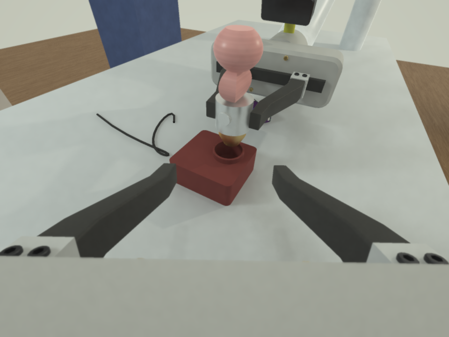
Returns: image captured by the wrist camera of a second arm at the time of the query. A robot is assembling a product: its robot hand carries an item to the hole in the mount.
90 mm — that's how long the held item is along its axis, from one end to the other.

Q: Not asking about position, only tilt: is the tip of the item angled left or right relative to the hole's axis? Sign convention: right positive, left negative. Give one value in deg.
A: 0.0

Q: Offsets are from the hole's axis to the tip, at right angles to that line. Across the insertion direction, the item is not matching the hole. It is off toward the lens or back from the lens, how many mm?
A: Back from the lens, 5.2 mm.

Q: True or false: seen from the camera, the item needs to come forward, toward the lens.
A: True

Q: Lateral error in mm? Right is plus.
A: 2.4 mm

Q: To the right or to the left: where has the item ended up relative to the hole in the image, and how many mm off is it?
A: To the right, 2.4 mm

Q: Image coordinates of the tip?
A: (231, 141)

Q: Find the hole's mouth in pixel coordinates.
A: (228, 149)

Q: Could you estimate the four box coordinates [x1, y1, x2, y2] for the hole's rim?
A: [214, 141, 242, 158]

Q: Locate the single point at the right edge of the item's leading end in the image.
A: (239, 142)

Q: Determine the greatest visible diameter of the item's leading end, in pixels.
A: 16

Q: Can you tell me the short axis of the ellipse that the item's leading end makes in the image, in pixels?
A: 9

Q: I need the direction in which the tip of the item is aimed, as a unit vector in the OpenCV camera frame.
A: [-0.03, 0.72, 0.69]

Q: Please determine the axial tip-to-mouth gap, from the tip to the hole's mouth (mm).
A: 5.1

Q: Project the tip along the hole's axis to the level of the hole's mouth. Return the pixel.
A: (231, 146)

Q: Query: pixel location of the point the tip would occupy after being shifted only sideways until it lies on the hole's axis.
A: (228, 145)
